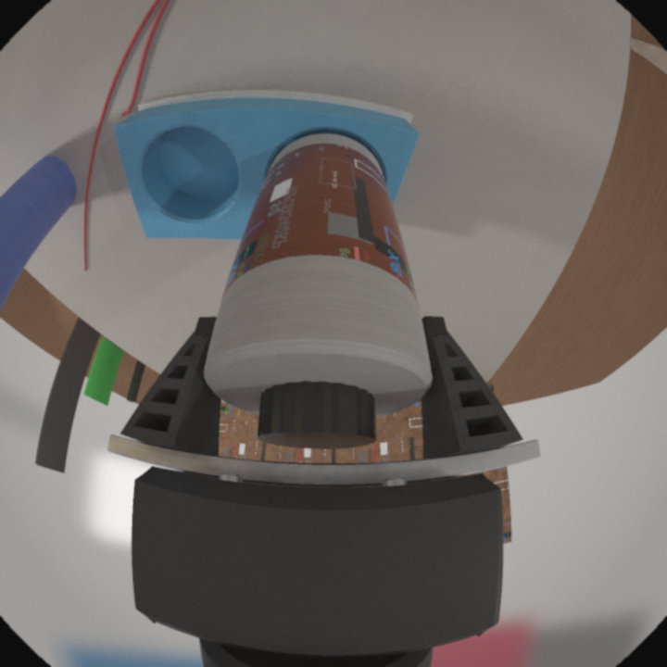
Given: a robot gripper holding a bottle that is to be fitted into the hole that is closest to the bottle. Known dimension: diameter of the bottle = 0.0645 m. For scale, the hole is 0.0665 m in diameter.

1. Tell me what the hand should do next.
It's lined up and straight, so slide it straight in.
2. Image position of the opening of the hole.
(325, 184)
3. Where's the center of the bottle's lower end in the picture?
(325, 185)
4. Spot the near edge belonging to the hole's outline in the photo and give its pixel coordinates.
(328, 130)
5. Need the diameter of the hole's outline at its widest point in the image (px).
116 px
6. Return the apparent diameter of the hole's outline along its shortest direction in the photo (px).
98 px
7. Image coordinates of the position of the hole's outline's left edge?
(267, 183)
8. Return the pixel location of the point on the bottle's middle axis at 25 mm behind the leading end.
(324, 208)
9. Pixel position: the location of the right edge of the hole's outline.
(382, 188)
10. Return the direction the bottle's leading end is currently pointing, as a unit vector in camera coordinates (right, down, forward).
[0.00, -0.86, 0.51]
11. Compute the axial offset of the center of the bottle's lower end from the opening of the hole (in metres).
0.0016 m
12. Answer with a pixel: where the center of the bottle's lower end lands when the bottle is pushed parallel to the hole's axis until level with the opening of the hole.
(325, 184)
